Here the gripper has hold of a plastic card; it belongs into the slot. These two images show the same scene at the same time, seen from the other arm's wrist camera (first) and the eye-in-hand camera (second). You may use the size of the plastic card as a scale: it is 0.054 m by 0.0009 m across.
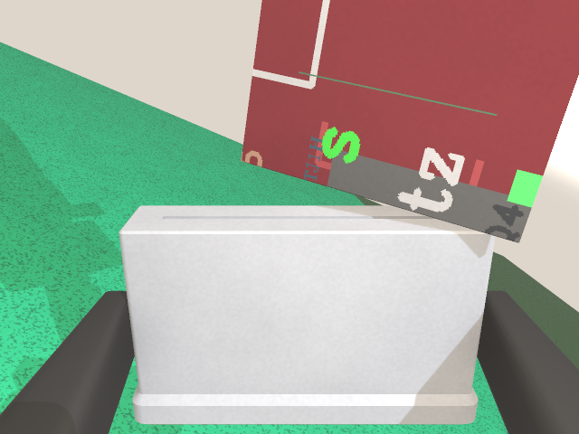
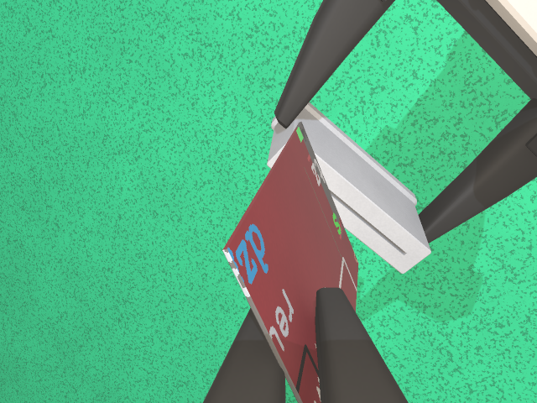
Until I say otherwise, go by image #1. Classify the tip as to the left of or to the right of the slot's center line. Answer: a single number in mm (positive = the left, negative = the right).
-11
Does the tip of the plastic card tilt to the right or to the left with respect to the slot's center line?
left
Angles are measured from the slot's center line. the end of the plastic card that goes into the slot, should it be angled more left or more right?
right
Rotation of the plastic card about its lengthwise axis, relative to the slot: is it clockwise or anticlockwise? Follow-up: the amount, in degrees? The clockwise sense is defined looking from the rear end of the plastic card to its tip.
clockwise, 25°
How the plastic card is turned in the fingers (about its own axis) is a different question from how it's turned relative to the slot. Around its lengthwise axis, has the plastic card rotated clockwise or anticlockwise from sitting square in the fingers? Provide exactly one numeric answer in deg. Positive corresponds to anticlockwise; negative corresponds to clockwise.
23
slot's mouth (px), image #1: x=306, y=217
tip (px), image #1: x=367, y=198
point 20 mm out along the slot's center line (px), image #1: x=307, y=111
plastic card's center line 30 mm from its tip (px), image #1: x=405, y=28
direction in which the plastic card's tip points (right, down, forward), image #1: [-0.16, 0.92, 0.36]
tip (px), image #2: x=330, y=195
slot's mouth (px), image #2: x=352, y=210
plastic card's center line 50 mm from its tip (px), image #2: x=312, y=273
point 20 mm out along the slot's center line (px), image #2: x=356, y=242
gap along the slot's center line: 4 mm
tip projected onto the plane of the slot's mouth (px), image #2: x=329, y=190
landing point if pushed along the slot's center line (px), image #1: x=365, y=218
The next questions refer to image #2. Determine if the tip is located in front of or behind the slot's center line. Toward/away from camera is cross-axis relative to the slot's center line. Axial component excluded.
in front
